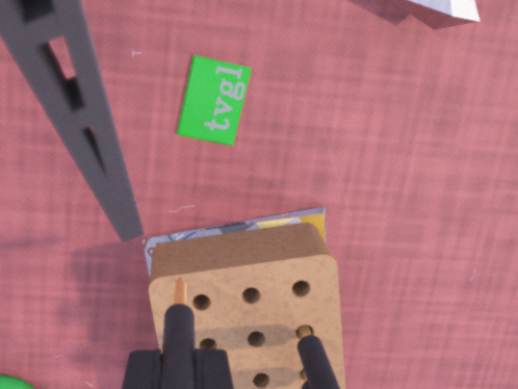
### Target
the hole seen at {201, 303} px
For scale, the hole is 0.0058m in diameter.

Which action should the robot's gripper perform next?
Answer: Move the held probe 6 mm to the right and 14 mm away from the viewer. Then slide it straight in.

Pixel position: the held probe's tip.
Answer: (180, 277)

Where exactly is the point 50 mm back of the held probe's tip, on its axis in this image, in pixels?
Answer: (178, 370)

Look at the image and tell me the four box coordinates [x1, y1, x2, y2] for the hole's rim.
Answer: [192, 294, 210, 311]

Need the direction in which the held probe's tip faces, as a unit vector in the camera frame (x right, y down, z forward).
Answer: [-0.03, -0.41, 0.91]

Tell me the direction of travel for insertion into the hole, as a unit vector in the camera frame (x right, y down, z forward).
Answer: [-0.04, -0.38, 0.93]

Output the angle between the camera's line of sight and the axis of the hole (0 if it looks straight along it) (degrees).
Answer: 26°

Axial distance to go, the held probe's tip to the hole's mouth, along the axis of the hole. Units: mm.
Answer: 9 mm

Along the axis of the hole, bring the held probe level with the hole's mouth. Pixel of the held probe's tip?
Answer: (180, 265)
